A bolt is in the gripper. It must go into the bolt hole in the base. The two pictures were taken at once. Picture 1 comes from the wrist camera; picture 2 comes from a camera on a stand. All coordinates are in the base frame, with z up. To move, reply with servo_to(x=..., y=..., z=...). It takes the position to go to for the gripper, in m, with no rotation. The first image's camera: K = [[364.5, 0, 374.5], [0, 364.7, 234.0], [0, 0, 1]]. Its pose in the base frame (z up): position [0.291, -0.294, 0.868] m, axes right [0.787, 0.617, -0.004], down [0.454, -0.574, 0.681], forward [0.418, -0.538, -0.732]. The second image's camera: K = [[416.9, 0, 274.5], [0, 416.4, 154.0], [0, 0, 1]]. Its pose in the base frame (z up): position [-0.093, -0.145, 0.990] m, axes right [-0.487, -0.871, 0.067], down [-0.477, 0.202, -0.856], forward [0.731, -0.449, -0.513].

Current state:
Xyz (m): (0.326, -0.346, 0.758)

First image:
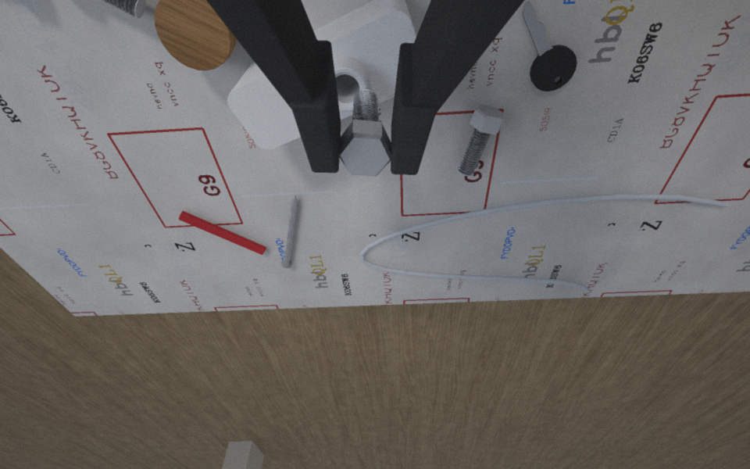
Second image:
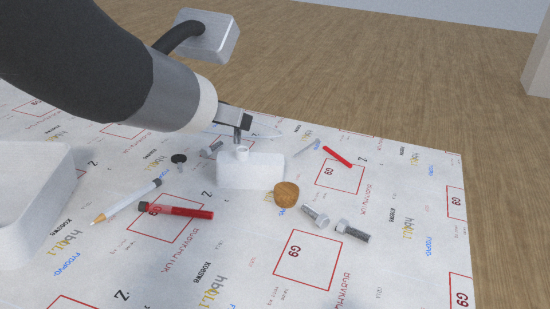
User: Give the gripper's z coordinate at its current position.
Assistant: 0.758 m
